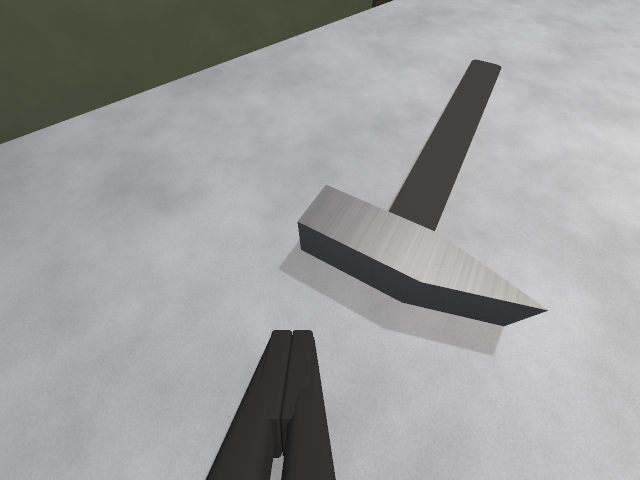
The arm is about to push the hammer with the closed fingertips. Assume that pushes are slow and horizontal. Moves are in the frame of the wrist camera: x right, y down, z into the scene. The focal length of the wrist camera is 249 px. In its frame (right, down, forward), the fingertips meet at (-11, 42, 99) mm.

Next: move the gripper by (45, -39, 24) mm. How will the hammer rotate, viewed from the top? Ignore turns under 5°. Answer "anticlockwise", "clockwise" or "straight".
straight
